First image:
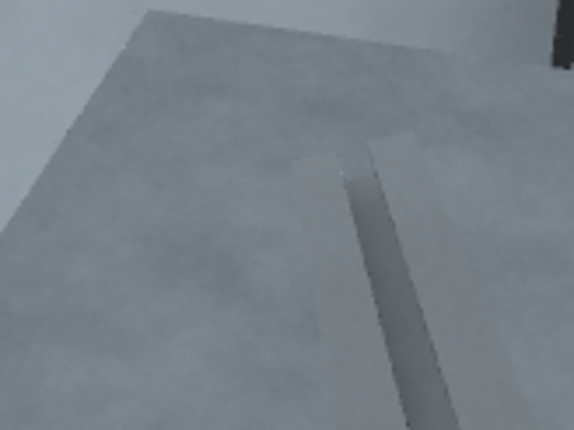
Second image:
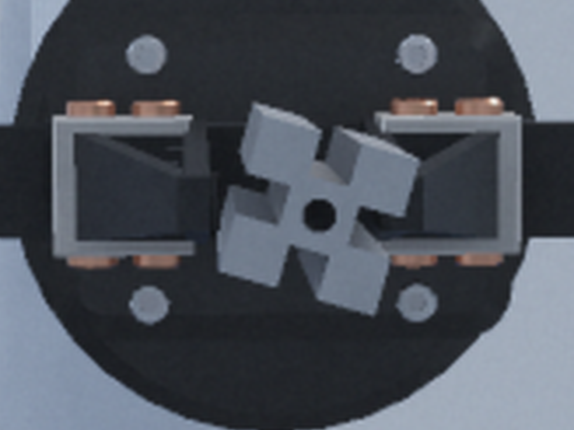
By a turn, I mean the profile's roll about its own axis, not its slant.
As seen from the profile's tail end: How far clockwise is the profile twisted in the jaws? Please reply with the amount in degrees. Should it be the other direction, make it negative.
-16
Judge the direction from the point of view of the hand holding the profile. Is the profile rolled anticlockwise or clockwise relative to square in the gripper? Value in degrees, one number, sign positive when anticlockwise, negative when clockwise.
16
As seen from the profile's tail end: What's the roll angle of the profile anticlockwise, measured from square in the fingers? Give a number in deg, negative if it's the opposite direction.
16
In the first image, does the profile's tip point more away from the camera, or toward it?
away
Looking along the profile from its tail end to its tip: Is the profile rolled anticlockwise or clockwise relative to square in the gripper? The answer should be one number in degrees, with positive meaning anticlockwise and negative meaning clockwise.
16
